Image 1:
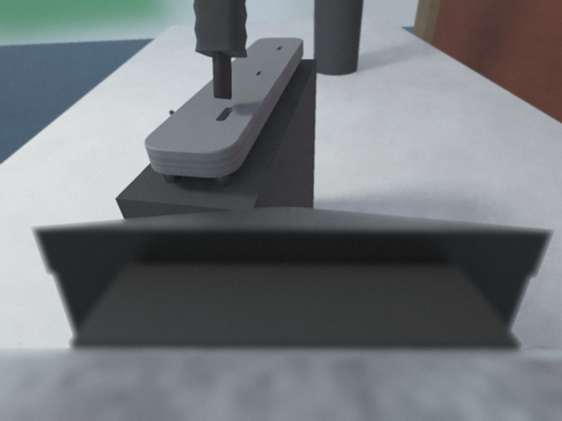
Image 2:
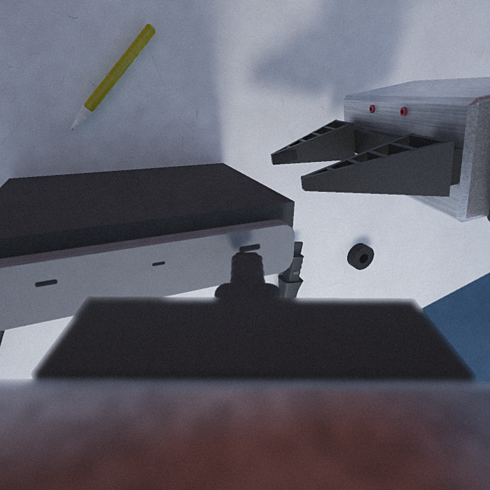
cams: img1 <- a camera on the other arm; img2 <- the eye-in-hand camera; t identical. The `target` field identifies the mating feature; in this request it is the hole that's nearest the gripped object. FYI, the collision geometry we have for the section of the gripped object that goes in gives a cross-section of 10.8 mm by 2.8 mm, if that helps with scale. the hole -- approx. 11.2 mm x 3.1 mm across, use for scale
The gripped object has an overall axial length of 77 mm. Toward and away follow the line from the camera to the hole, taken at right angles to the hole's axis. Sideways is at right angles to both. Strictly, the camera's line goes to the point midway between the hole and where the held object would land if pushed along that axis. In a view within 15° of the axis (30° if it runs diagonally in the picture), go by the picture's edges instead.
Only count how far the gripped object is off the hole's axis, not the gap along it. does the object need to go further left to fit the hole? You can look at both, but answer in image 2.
no

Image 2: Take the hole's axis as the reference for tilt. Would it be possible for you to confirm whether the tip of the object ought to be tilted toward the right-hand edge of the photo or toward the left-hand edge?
It ought to be tilted toward the left-hand edge.

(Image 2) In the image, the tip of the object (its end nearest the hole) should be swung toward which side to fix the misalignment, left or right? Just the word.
left
